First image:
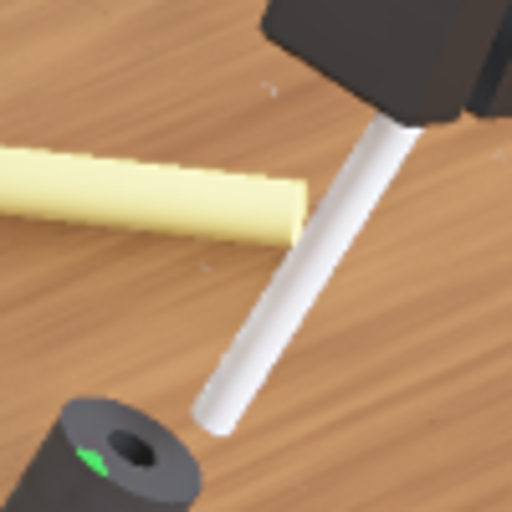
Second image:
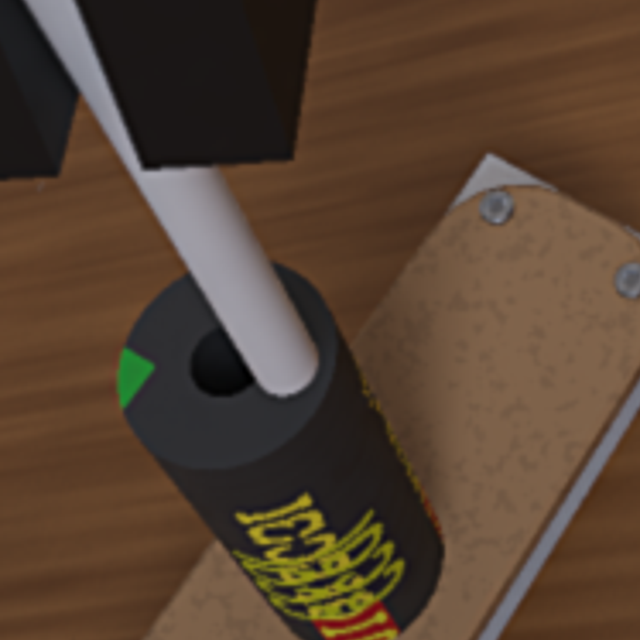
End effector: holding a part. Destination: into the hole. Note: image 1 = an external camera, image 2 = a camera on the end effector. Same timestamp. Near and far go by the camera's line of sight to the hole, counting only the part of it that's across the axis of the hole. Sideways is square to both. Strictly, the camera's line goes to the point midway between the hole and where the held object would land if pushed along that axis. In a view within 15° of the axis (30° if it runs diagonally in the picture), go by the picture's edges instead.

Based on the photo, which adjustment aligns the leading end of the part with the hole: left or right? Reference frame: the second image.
Left
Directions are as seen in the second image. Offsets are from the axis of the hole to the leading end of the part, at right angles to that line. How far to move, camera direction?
6.2 mm away from the camera.
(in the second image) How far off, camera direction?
6.2 mm too close to the camera.
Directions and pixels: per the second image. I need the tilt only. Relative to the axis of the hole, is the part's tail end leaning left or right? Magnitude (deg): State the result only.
0 deg
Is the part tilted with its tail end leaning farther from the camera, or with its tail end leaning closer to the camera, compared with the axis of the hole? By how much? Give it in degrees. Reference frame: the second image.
0 deg
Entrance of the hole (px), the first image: (132, 448)
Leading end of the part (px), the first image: (210, 420)
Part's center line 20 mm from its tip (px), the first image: (297, 282)
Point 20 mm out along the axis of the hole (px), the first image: (218, 312)
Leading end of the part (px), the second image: (286, 364)
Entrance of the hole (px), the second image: (227, 360)
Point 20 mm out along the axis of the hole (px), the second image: (164, 261)
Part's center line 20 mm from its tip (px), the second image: (226, 259)
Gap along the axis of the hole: 6.0 mm
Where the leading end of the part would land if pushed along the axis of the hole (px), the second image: (303, 391)
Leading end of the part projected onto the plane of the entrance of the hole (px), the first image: (184, 460)
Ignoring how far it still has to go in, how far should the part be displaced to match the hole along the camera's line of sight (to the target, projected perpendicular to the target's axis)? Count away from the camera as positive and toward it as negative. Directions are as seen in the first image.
-4.4 mm
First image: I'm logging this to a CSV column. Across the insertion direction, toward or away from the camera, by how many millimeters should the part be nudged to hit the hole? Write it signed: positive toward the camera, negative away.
4.4
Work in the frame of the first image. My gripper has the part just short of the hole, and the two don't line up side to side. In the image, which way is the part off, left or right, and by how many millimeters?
Right, 5.6 mm
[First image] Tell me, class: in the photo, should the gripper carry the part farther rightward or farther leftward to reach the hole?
It should carry it farther leftward.
